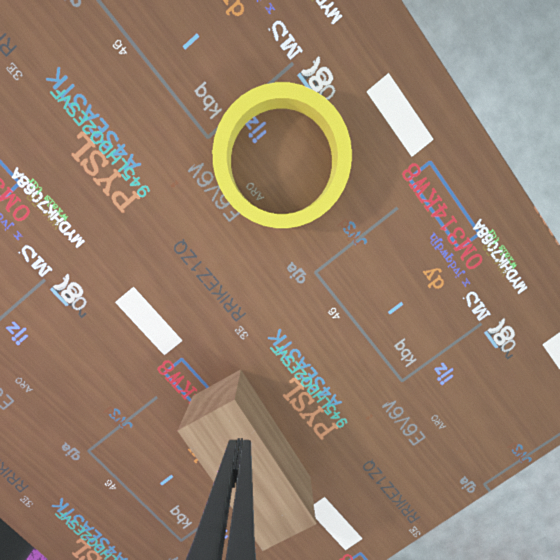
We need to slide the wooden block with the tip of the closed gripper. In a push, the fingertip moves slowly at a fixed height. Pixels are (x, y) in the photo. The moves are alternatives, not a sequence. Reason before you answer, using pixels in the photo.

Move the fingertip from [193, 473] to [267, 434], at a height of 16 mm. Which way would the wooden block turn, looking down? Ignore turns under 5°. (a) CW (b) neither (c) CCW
Center of mass: [251, 456]
Looking along the push, its line passes 5 mm left of the center of mass.
Pushing on the left turns it clockwise.
Answer: a

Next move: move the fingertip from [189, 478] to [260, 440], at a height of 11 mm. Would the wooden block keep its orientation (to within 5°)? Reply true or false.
Center of mass: [251, 456]
The line of the push goes through the center of mass.
That leaves almost no lever to turn it.
Answer: true

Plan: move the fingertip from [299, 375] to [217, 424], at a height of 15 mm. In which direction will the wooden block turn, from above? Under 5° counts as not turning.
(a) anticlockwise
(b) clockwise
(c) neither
Center of mass: [251, 456]
Looking along the push, its line passes 34 mm right of the center of mass.
Pushing on the right turns it counterclockwise.
Answer: a

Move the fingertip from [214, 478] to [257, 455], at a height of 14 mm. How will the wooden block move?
Center of mass: [251, 456]
Looking along the push, its line passes 8 mm right of the center of mass.
Pushing on the right turns it counterclockwise.
Answer: It slides, and turns counterclockwise by about 20° (seen from above).

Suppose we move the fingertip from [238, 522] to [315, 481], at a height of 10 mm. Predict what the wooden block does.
Center of mass: [251, 456]
Looking along the push, its line passes 59 mm right of the center of mass.
Pushing on the right turns it counterclockwise.
Answer: It slides, and turns counterclockwise by about 35° (seen from above).

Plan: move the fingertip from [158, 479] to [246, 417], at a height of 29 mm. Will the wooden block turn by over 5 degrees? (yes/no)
Center of mass: [251, 456]
Looking along the push, its line passes 31 mm left of the center of mass.
Pushing on the left turns it clockwise.
Answer: yes

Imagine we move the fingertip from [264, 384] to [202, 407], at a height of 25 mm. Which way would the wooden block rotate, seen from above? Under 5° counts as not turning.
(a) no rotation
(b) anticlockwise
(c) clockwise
Center of mass: [251, 456]
Looking along the push, its line passes 54 mm right of the center of mass.
Pushing on the right turns it counterclockwise.
Answer: b

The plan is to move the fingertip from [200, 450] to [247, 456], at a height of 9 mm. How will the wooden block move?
Center of mass: [251, 456]
Looking along the push, its line passes 12 mm right of the center of mass.
Pushing on the right turns it counterclockwise.
Answer: It slides, and turns counterclockwise by about 10° (seen from above).
